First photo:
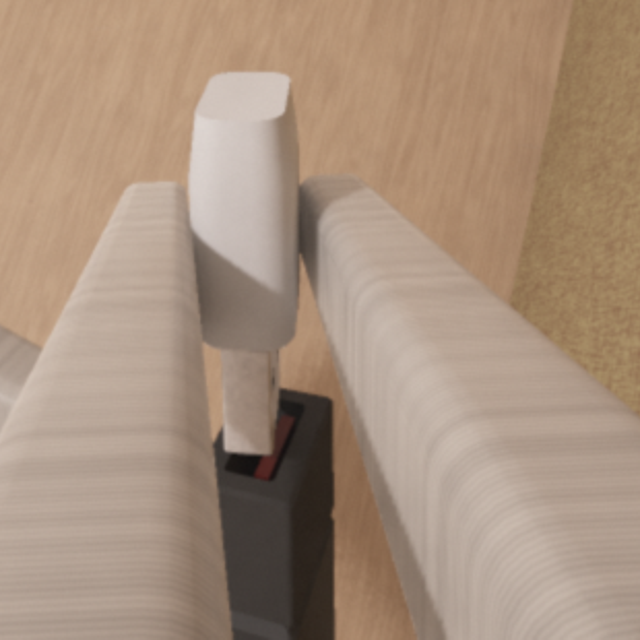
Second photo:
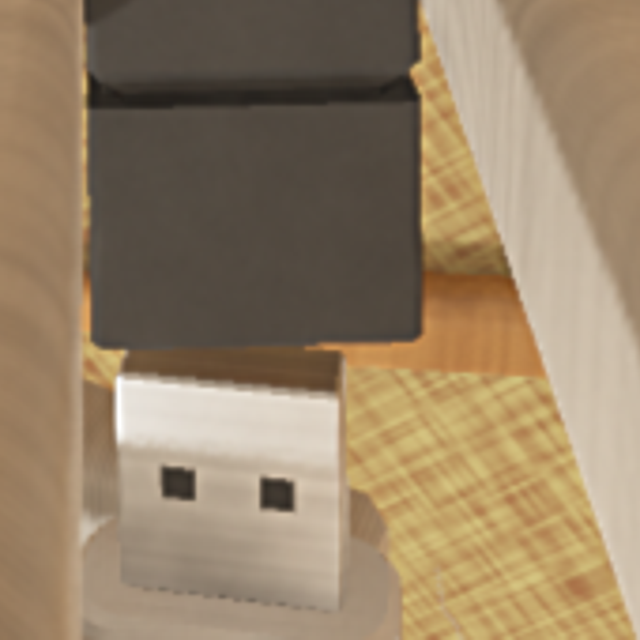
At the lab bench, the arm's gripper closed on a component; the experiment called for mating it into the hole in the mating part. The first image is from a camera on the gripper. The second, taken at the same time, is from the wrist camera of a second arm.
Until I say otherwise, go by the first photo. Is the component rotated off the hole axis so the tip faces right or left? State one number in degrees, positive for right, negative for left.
0
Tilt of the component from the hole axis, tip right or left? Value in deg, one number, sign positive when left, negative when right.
0
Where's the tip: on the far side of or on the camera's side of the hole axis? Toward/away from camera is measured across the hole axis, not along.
Camera's side
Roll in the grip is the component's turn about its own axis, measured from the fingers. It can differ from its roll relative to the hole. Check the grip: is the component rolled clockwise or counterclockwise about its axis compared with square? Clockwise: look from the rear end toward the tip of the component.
Clockwise
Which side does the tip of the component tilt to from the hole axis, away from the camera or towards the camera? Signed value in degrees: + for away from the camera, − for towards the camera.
0
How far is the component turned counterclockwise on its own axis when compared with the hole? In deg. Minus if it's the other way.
12
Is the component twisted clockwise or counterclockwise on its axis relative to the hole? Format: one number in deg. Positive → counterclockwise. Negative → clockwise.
12
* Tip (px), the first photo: [253, 415]
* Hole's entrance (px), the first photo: [266, 435]
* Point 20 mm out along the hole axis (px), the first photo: [262, 251]
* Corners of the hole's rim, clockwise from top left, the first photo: [260, 394], [307, 404], [273, 482], [222, 470]
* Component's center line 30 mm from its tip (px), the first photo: [245, 126]
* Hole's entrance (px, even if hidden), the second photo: [250, 300]
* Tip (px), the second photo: [231, 361]
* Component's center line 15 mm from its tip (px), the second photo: [236, 626]
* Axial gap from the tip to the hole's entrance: 2.9 mm
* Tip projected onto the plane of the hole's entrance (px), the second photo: [230, 309]
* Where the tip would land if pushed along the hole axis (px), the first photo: [254, 440]
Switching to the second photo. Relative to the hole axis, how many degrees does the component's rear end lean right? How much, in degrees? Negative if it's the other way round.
0
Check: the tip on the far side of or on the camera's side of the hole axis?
Camera's side
